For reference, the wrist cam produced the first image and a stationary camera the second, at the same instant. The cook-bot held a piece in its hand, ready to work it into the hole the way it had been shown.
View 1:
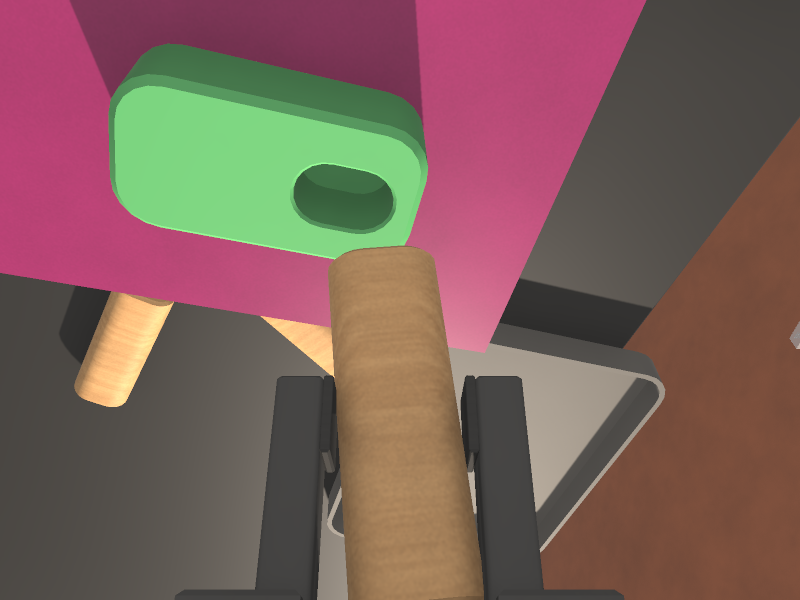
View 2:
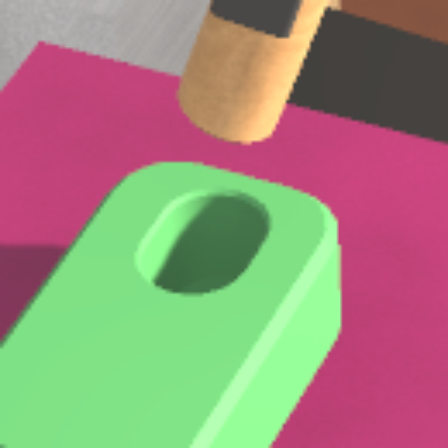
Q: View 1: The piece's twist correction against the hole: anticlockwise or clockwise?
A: The twist correction is clockwise.

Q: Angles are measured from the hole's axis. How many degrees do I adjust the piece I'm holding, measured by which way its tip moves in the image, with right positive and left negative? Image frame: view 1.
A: 6°

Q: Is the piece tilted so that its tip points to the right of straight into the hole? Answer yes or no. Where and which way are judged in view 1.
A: no

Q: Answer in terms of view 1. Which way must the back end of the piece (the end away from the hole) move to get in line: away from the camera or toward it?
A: Toward it

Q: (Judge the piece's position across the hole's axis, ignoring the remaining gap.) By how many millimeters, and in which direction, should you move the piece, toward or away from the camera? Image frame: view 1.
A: 3.0 mm toward the camera

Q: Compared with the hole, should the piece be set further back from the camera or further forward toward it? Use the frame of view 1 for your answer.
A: Further forward

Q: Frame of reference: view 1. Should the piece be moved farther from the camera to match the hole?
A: No

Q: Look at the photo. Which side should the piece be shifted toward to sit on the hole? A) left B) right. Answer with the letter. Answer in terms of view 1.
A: A

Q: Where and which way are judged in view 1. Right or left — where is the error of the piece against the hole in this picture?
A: Right

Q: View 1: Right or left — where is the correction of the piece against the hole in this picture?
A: Left
